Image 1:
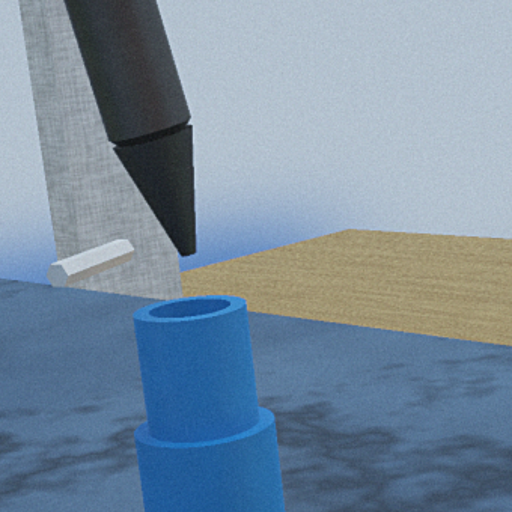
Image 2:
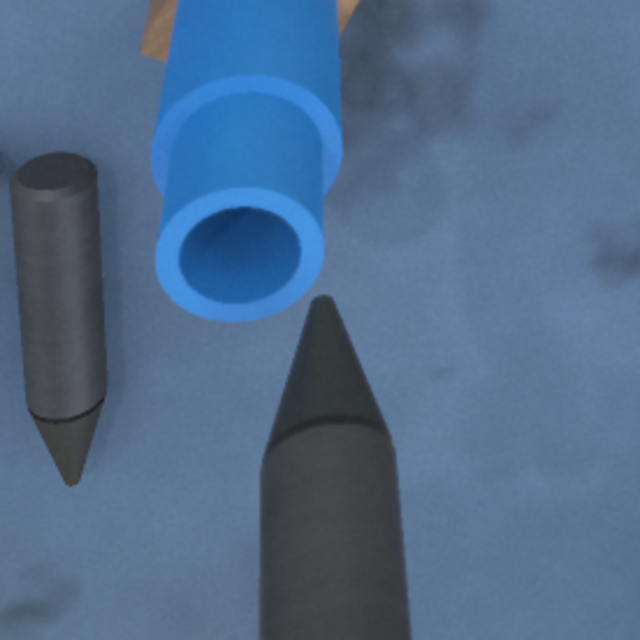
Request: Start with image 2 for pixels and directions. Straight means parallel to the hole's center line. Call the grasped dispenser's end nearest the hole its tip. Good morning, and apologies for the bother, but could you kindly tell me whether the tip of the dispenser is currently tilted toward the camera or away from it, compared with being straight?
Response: Toward
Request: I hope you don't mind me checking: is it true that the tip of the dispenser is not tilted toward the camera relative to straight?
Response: No
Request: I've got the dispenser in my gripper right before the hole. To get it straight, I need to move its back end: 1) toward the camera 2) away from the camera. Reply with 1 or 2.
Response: 1
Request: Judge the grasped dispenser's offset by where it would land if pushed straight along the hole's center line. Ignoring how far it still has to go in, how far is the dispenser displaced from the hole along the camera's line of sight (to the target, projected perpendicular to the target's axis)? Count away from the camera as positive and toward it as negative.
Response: -1.0 mm
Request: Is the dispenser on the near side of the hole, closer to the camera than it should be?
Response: Yes
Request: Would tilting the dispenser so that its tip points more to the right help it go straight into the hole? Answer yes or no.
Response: yes
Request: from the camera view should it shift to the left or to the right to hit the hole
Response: to the left
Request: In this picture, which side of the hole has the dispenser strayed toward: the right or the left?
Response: It has strayed toward the right.
